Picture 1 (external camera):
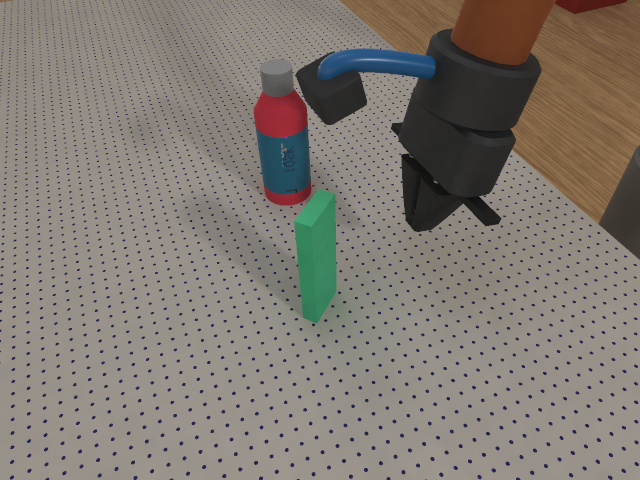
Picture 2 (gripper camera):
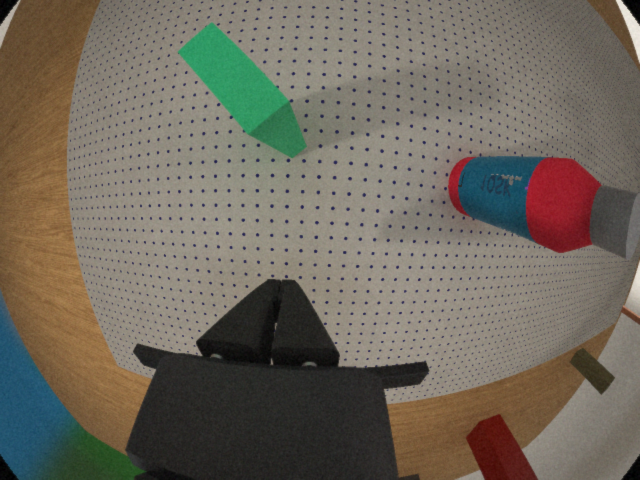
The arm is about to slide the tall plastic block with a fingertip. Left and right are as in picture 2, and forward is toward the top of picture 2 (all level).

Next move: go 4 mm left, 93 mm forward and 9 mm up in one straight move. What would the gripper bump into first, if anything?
The tall plastic block
